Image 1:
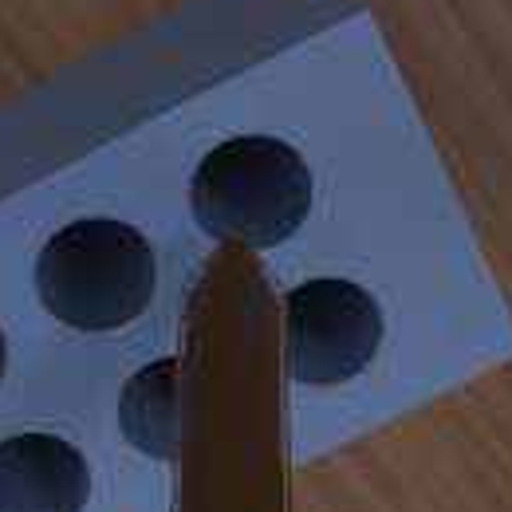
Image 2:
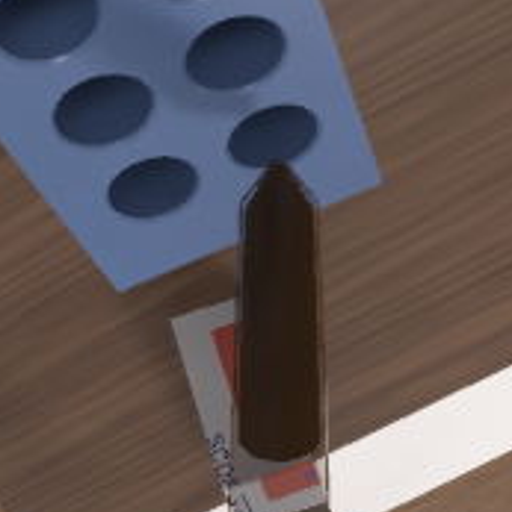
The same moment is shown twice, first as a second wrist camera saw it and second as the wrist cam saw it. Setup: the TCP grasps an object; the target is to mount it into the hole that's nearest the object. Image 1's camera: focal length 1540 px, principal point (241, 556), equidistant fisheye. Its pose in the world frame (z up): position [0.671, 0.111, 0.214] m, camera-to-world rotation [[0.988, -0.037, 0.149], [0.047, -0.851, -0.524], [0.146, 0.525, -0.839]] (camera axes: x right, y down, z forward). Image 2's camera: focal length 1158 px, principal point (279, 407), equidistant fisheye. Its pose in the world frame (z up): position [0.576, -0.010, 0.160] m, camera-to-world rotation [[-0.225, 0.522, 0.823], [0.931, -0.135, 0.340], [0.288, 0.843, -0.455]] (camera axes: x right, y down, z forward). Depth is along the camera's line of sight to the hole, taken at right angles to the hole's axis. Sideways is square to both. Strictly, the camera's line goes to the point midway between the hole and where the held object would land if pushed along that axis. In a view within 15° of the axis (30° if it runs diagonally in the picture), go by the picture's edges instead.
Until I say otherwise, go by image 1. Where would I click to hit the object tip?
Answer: (233, 242)
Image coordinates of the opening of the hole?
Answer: (252, 195)
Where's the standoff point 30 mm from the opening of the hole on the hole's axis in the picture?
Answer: (298, 290)
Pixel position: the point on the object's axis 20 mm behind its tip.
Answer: (232, 363)
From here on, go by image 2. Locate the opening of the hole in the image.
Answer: (274, 139)
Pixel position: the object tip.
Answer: (279, 166)
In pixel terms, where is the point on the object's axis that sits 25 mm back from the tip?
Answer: (279, 282)
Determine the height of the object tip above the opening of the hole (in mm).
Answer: 9
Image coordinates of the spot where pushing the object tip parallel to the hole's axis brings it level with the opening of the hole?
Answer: (262, 125)
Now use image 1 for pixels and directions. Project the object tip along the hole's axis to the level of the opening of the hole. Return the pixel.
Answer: (222, 217)
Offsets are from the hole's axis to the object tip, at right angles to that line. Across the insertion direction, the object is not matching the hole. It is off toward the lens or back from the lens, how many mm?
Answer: Back from the lens, 1 mm.
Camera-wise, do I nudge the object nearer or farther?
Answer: nearer
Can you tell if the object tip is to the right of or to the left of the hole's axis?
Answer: left
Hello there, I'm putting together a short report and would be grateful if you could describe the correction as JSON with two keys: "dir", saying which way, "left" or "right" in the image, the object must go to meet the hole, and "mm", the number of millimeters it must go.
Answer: {"dir": "right", "mm": 4}
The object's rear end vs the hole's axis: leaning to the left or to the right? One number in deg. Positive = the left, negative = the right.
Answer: 14
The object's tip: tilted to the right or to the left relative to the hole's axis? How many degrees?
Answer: 14° right
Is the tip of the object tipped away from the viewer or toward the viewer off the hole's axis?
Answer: toward
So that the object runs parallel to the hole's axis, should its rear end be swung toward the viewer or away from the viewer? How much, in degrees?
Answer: 14° toward
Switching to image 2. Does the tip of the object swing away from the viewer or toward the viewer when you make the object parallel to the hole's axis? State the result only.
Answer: toward
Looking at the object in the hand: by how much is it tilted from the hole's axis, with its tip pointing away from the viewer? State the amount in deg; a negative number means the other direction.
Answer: 15
